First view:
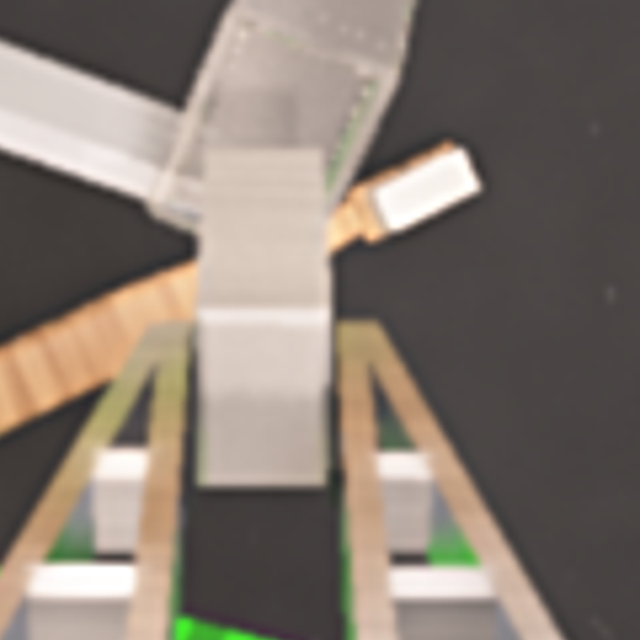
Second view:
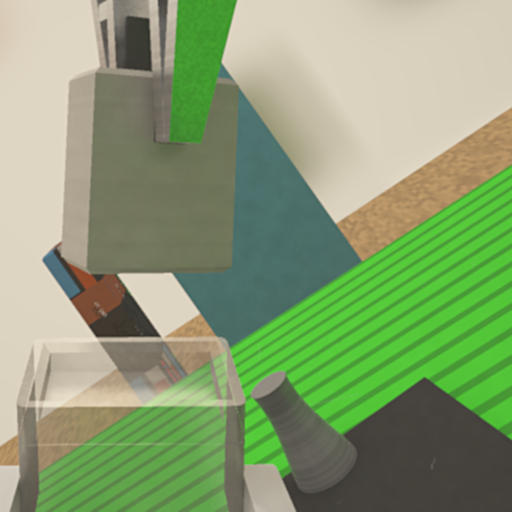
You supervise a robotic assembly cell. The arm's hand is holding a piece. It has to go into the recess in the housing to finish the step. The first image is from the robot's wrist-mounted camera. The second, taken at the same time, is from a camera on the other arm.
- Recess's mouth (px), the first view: [268, 144]
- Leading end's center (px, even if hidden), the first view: [263, 228]
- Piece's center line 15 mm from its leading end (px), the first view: [263, 327]
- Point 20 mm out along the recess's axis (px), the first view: [234, 237]
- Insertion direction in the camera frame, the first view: [0.16, -0.33, 0.93]
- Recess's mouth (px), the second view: [130, 368]
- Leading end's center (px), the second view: [144, 267]
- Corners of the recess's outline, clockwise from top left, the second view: [50, 345], [210, 344], [223, 395], [38, 396]
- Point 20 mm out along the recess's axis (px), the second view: [129, 220]
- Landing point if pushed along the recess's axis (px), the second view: [144, 359]
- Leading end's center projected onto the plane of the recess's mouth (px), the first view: [283, 168]

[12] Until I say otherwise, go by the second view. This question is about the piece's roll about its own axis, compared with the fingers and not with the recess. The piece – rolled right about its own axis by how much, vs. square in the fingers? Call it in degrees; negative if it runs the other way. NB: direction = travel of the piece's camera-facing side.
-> 0.0

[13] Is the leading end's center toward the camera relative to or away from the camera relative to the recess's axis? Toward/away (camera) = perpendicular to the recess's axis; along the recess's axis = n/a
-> Away

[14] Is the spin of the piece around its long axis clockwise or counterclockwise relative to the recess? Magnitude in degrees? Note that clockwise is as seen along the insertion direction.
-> 20.6° counterclockwise

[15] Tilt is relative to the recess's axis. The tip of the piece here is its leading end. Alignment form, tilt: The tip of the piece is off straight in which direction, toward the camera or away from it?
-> The tip is off straight by 11.1° toward the camera.

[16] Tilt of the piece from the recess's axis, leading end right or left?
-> Left

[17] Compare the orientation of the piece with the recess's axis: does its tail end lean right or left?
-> Right

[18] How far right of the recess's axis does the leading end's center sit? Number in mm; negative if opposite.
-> +2
